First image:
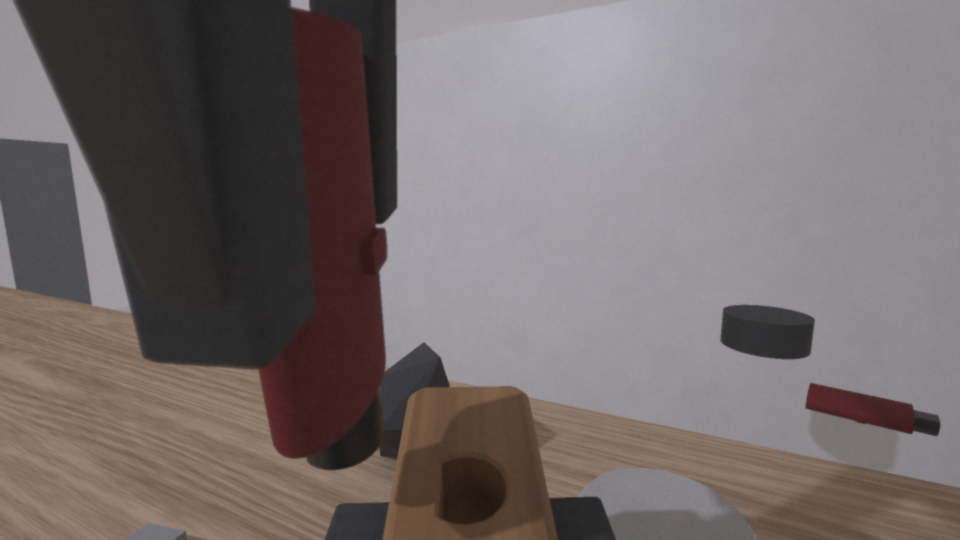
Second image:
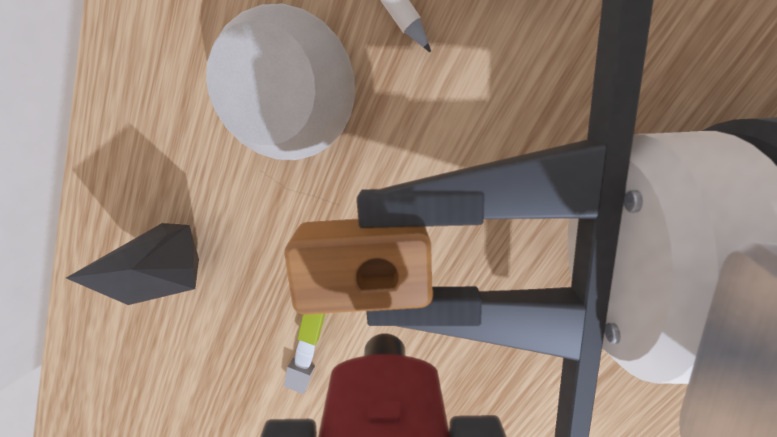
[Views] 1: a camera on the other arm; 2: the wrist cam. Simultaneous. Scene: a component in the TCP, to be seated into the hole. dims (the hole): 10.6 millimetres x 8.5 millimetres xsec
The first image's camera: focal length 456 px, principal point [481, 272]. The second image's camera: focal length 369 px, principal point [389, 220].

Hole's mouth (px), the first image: [465, 484]
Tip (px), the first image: [343, 440]
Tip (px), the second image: [384, 350]
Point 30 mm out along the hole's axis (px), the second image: [376, 360]
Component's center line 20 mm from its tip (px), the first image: [323, 286]
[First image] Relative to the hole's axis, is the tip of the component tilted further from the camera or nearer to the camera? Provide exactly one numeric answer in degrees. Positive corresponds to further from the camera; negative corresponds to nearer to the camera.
-1
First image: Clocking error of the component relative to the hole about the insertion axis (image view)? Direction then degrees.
CW 3 deg
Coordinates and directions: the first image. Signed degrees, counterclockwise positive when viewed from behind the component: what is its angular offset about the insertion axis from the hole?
-3
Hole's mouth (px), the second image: [377, 278]
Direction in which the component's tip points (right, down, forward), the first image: [-0.01, 0.93, 0.36]
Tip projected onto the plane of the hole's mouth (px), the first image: [350, 493]
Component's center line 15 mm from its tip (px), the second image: [384, 398]
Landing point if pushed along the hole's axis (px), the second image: [384, 328]
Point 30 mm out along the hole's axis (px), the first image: [462, 268]
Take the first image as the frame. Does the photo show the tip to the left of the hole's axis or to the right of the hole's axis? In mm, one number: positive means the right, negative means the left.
-14.4
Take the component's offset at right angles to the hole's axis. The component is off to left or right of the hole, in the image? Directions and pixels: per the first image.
Left
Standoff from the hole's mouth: 8.4 mm
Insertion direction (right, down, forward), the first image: [0.00, 0.93, 0.38]
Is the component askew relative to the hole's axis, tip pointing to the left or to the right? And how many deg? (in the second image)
1 degree right
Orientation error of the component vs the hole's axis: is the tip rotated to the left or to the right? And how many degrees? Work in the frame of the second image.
1 degree right
